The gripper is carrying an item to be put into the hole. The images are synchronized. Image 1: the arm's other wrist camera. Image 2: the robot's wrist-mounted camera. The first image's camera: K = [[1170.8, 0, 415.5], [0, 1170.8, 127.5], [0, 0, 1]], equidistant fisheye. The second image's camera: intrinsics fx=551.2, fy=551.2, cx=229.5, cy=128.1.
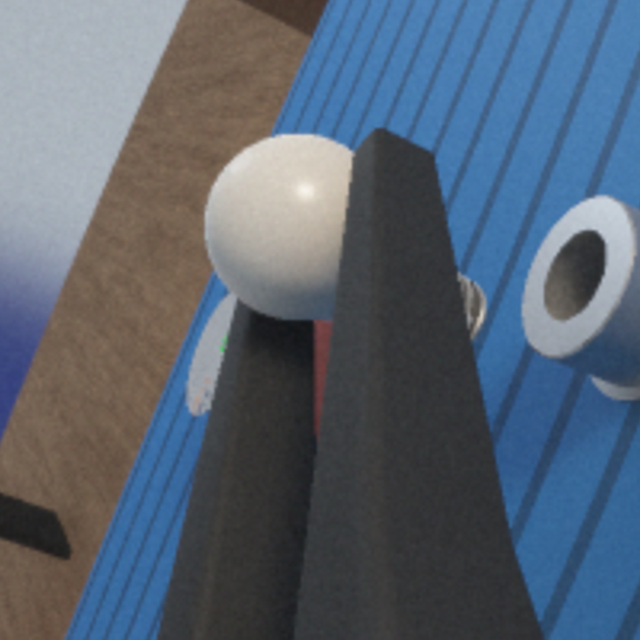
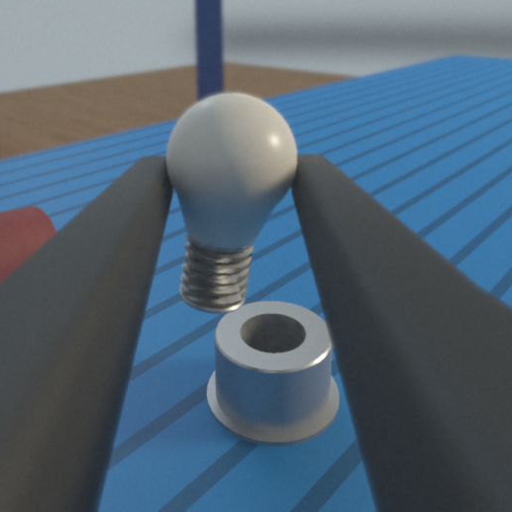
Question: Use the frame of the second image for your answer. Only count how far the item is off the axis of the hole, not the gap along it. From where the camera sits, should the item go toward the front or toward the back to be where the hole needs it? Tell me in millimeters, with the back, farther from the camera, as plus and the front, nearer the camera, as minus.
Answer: +7 mm

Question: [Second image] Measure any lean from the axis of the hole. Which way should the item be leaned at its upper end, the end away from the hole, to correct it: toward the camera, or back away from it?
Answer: Toward the camera

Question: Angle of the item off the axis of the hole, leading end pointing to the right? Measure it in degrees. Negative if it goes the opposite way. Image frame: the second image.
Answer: -9

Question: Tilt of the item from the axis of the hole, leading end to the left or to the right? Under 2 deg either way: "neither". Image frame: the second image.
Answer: left
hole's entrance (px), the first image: (574, 275)
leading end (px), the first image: (455, 326)
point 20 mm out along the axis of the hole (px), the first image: (466, 225)
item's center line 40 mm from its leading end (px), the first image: (237, 188)
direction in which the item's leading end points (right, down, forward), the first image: [0.73, 0.53, 0.43]
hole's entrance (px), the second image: (272, 332)
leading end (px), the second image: (212, 297)
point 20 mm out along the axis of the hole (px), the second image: (273, 249)
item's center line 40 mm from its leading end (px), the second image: (239, 106)
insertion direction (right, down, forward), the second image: [0.01, 0.97, 0.25]
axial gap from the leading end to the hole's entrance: 13 mm
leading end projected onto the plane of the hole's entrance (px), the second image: (213, 351)
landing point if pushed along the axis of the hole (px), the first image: (523, 353)
